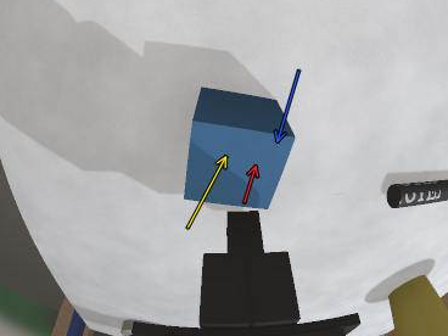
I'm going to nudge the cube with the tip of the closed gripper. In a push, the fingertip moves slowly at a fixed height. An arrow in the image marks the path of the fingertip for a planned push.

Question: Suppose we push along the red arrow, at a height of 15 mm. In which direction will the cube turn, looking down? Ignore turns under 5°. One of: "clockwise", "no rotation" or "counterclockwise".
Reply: counterclockwise
